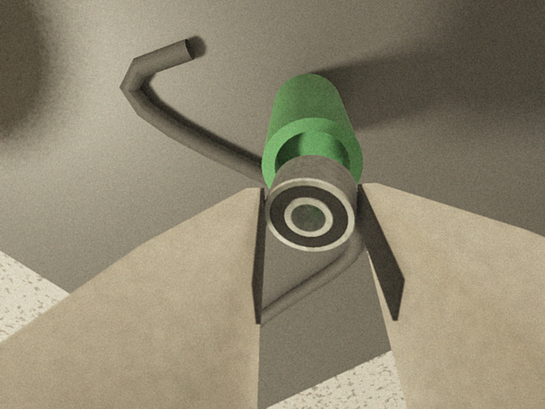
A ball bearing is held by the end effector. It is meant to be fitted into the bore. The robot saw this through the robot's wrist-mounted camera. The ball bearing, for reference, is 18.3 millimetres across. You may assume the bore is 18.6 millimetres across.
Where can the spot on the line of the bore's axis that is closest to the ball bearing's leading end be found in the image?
(313,192)
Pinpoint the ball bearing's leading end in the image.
(313,192)
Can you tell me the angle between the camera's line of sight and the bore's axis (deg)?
25.5
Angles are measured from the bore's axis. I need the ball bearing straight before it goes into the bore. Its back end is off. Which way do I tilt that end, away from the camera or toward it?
Toward the camera.
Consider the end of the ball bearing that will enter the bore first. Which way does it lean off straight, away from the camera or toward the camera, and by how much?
Toward the camera, 4.4°
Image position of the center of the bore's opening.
(311,167)
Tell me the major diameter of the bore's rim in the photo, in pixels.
75
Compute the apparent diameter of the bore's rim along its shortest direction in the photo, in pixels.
68
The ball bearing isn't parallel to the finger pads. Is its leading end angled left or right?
Right
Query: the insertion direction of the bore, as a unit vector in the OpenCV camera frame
[0.06, -0.52, 0.85]
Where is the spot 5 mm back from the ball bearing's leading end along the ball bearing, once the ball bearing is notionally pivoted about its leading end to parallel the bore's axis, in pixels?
(314,204)
